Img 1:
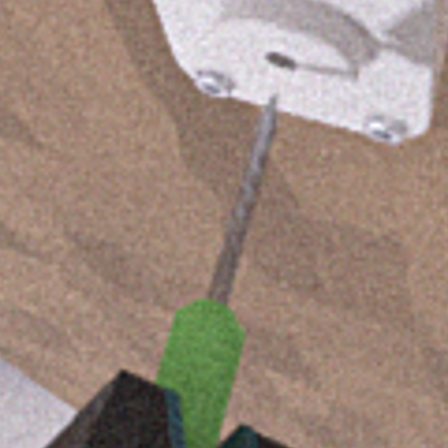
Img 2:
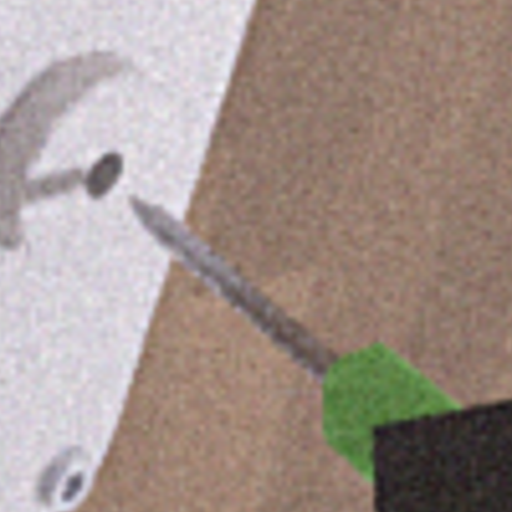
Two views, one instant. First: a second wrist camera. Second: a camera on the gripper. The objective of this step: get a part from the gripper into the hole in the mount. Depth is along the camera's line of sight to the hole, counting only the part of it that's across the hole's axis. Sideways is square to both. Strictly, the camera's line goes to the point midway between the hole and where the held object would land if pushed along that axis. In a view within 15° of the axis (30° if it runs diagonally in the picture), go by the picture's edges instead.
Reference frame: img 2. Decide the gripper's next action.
It's lined up and straight, so guide it straight in.
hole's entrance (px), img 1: (281, 61)
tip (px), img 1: (276, 91)
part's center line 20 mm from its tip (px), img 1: (226, 268)
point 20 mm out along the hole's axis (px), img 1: (229, 231)
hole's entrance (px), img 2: (104, 175)
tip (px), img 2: (128, 197)
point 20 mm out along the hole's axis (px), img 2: (272, 318)
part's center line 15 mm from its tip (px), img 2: (254, 305)
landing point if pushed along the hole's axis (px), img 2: (100, 173)
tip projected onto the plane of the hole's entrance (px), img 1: (285, 62)
